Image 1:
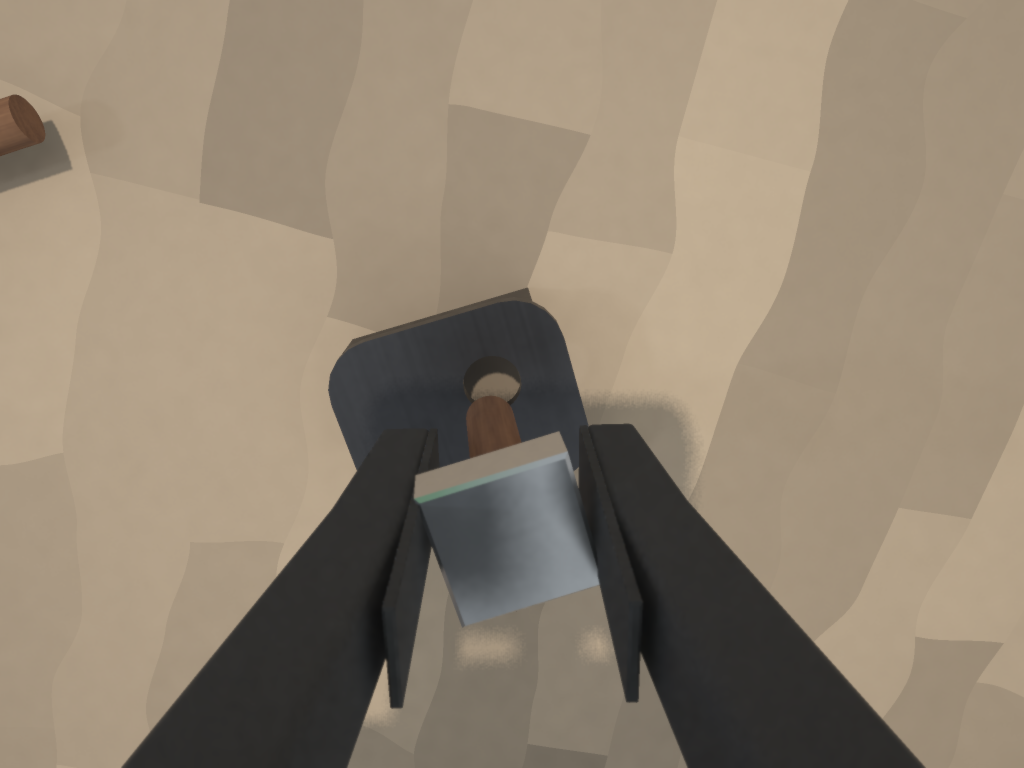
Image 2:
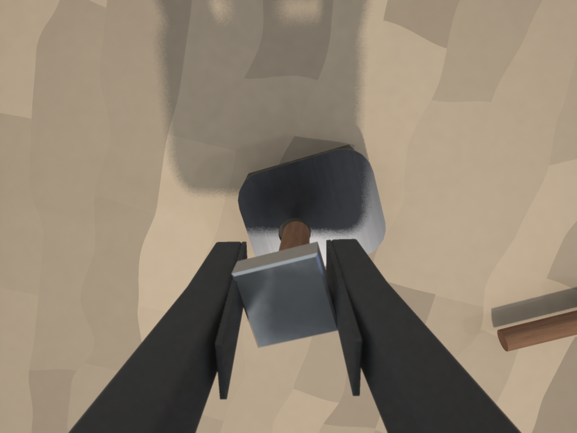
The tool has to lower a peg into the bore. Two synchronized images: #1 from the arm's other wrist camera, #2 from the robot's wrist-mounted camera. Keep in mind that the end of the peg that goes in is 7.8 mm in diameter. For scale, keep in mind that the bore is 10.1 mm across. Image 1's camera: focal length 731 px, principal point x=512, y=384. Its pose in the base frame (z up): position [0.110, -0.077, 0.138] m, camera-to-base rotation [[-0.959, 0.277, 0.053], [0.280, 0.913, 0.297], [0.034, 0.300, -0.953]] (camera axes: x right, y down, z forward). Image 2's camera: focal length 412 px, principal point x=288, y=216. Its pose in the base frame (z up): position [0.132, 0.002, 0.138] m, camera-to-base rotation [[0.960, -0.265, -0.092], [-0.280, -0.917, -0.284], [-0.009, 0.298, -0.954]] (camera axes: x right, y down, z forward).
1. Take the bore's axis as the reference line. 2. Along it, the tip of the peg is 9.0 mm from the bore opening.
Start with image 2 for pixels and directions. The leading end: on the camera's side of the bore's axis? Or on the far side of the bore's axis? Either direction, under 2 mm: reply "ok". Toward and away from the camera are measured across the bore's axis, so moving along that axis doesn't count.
Camera's side
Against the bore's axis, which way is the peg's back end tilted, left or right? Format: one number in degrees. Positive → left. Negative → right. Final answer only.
3.4
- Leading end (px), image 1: x=490, y=418
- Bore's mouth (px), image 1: x=492, y=384
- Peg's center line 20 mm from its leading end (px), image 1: x=499, y=468
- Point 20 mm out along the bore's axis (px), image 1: x=493, y=424
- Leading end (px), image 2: x=296, y=234
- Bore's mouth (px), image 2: x=294, y=233
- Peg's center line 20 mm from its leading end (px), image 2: x=292, y=261
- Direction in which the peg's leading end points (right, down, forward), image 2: [0.07, -0.30, 0.95]
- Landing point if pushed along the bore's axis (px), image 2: x=296, y=224
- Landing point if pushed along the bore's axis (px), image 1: x=489, y=400
